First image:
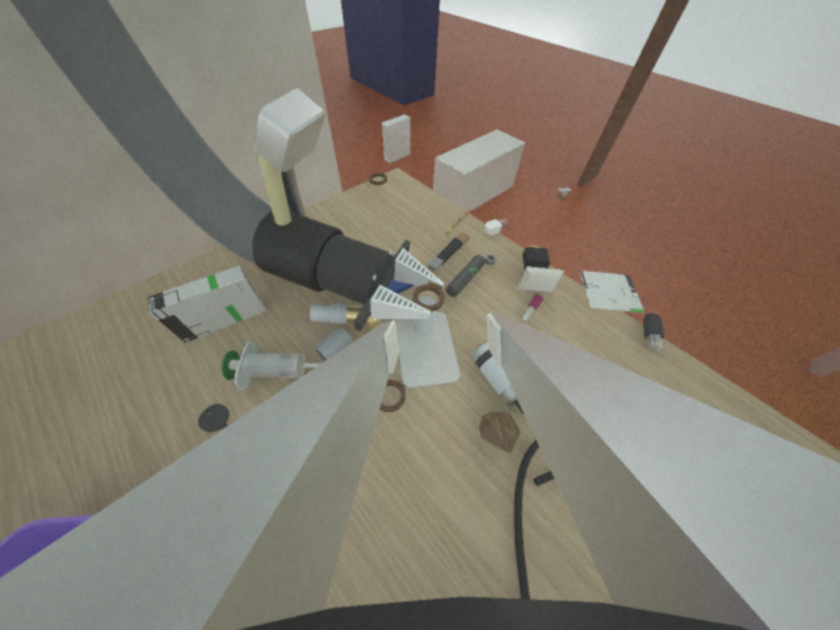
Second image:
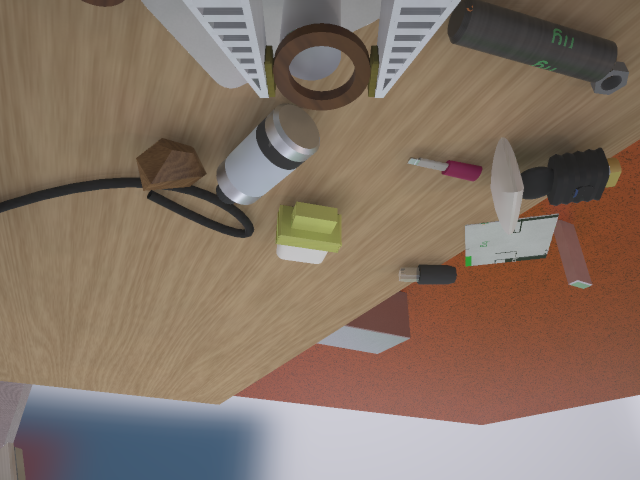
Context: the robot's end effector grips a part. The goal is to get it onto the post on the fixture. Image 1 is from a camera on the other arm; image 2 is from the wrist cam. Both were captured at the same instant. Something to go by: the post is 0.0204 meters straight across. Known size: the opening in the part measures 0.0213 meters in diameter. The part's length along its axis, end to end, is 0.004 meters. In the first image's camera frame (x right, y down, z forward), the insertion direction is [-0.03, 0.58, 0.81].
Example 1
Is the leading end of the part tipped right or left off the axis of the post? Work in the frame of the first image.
left
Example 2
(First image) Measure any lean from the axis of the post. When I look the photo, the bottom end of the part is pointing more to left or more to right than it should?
left
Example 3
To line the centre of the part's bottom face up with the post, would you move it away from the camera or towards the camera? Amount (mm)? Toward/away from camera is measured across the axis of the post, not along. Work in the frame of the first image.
3.5 mm towards
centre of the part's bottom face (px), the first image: x=428, y=299
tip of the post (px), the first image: x=426, y=304
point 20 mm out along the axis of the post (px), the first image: x=427, y=291
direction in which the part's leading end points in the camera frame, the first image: [-0.07, 0.58, 0.81]
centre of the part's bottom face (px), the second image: x=321, y=65
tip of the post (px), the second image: x=309, y=54
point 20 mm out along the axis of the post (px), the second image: x=307, y=98
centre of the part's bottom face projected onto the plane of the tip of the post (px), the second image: x=321, y=57
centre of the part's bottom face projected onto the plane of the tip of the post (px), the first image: x=428, y=301
